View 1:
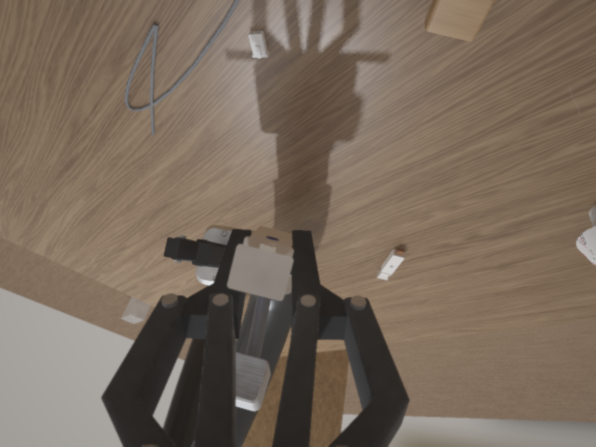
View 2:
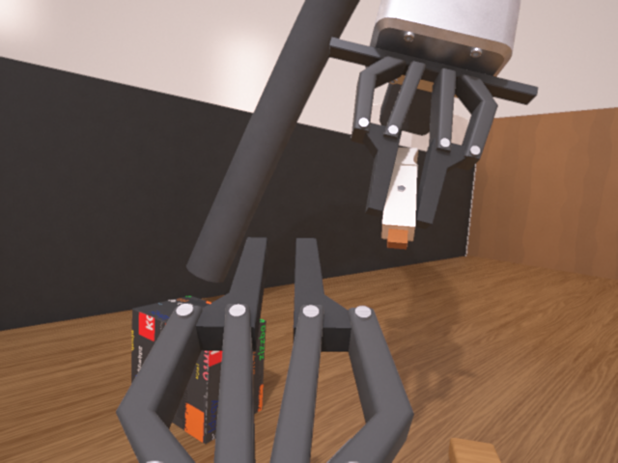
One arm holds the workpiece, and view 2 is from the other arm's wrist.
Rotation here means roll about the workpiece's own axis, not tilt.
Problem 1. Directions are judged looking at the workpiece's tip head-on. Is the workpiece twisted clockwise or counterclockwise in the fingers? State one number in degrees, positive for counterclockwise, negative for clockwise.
14
